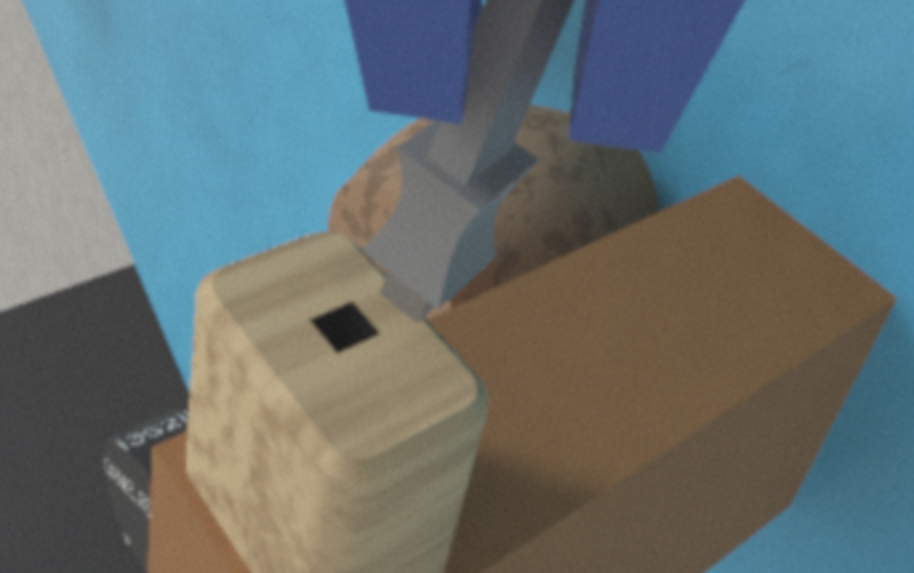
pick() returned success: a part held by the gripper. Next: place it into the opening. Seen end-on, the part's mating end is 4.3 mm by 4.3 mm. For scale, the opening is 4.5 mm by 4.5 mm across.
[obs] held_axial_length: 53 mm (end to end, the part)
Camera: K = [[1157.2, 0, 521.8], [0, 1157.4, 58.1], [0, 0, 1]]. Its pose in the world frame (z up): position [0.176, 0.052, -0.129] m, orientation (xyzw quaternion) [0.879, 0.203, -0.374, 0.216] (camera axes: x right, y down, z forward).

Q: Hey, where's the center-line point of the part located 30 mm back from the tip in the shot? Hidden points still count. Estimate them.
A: x=516, y=36

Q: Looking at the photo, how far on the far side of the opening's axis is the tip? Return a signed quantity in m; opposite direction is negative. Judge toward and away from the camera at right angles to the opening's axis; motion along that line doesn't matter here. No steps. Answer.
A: 0.003

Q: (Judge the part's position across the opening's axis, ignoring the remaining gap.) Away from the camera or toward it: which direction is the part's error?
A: Away from the camera.

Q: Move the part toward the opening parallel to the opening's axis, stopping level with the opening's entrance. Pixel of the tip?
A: x=409, y=315

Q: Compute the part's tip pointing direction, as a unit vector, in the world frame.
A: [-0.14, -0.99, 0.04]

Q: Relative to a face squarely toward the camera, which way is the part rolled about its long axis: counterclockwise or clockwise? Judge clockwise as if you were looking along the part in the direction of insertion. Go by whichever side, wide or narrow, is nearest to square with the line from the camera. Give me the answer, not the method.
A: Clockwise

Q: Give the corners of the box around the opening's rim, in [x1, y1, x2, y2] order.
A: [308, 300, 381, 354]

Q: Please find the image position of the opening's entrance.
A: x=345, y=326

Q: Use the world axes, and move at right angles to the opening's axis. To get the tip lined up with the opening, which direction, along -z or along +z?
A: +z

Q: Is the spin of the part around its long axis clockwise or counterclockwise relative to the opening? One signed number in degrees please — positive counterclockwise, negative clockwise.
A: 17

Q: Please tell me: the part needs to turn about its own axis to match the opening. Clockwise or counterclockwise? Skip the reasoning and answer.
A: Clockwise

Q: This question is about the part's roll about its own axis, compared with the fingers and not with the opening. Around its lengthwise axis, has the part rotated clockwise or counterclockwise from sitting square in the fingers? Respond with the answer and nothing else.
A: Clockwise

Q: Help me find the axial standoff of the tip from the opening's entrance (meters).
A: 0.002 m

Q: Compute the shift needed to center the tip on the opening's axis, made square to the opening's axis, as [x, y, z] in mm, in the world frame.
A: [-1.7, 0.0, 5.7]

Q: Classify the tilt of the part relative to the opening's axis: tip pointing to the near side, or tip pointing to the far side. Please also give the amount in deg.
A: Far side, 5°

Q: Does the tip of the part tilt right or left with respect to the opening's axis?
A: Left

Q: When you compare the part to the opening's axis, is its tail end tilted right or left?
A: Right

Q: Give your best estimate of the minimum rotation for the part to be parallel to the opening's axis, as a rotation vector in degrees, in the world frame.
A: [2, 0, 8]

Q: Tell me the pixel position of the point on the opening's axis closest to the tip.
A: x=348, y=307

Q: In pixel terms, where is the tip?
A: x=412, y=296

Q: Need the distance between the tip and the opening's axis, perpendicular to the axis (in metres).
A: 0.006 m

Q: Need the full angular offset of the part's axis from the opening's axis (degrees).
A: 8°
